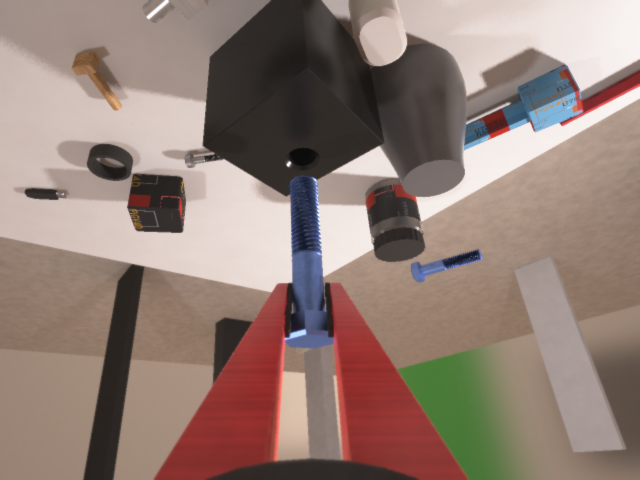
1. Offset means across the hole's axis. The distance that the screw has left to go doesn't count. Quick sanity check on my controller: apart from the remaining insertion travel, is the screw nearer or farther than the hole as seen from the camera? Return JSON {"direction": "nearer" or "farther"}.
{"direction": "nearer"}
